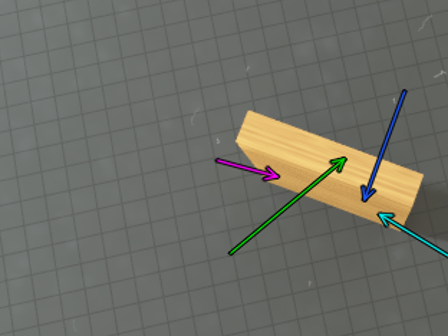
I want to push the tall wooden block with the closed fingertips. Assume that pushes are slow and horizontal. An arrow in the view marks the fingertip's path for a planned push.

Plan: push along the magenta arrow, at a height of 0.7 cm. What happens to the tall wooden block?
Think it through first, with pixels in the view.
The push goes from (217, 160) to (277, 176).
In the view, it goes mostly right.
The center of mass is at (334, 178). Projected to the push's height, it's at (337, 192).
The push's line passes through the center of mass.
Pushing right, through the center of mass, slides it with almost no turn.
Answer: It slides along with almost no turn.
